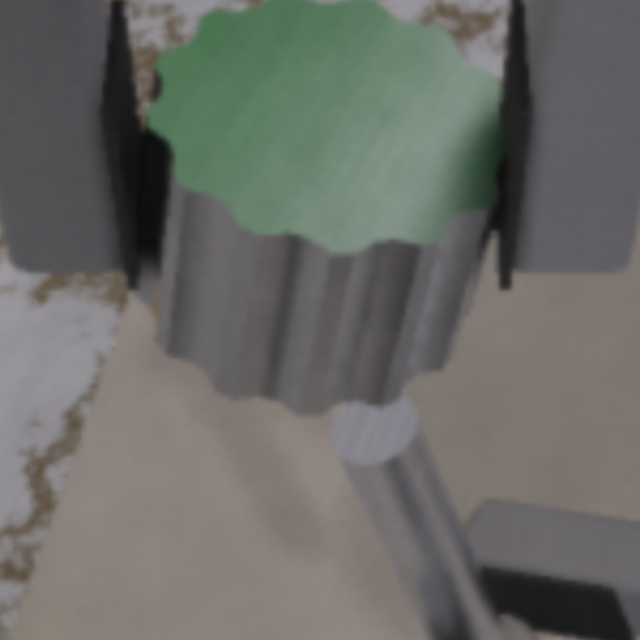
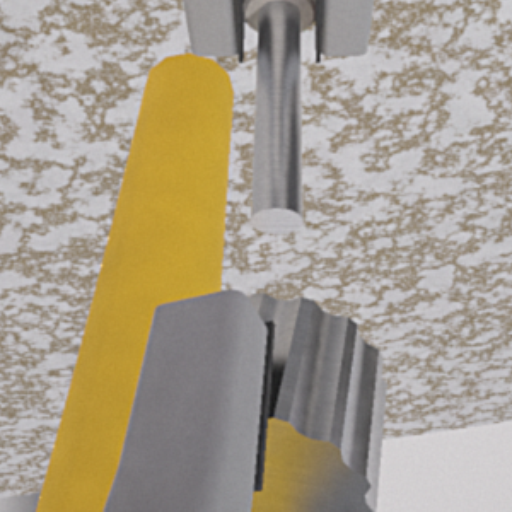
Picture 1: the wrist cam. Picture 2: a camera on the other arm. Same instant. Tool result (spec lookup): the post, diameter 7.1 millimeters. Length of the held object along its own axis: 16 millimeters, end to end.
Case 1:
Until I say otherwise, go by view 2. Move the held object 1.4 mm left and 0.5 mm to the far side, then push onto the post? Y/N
No. Tilt the held object's back end 10.3° right and 21.3° to the far side, pivoting on its leading end. Then make that move, and guide it straight on.
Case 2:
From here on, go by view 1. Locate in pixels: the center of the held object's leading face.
(301, 281)
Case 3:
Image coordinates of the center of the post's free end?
(373, 426)
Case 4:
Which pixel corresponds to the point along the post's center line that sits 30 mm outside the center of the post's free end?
(261, 169)
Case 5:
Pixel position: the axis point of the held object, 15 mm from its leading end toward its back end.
(331, 126)
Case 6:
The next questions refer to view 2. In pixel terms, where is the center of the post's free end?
(276, 221)
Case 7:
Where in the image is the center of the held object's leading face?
(286, 368)
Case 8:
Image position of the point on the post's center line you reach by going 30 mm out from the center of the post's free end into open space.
(273, 458)
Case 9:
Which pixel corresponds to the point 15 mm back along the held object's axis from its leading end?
(260, 483)
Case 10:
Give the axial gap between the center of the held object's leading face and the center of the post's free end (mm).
20.0 mm
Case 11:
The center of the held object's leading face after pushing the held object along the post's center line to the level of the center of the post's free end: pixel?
(287, 220)
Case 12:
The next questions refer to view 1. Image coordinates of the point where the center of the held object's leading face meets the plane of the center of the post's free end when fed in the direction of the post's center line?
(372, 442)
